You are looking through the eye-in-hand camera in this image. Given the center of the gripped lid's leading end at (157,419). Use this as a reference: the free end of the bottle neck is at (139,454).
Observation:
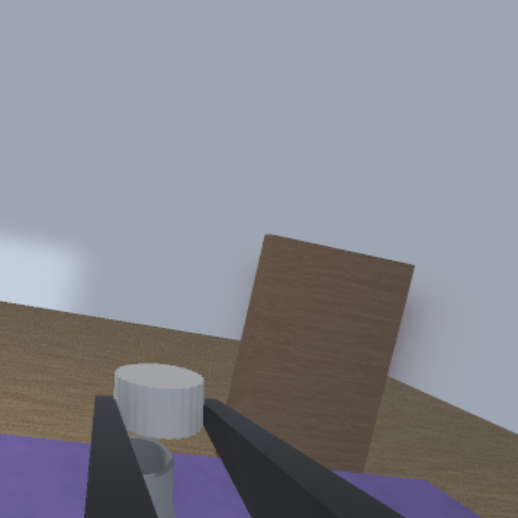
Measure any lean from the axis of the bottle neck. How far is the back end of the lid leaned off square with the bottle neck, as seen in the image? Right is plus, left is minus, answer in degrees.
-2°
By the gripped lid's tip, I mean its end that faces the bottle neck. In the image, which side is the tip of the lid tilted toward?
Right
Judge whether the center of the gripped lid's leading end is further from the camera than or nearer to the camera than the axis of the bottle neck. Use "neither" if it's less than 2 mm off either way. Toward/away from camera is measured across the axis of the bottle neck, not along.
neither
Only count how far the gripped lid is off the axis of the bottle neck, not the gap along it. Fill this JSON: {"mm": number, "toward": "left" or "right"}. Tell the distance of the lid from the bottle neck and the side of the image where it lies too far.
{"mm": 5.3, "toward": "right"}
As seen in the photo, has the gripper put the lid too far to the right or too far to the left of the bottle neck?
It has put it too far to the right.
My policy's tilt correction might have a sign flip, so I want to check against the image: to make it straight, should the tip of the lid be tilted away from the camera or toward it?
The tip should be tilted away from the camera.
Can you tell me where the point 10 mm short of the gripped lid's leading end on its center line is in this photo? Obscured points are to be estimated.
(158,389)
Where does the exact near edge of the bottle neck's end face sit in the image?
(137,477)
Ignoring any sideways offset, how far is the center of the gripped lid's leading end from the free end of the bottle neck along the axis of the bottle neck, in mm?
13.4 mm
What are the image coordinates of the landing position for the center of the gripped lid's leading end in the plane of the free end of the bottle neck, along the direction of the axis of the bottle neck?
(154,455)
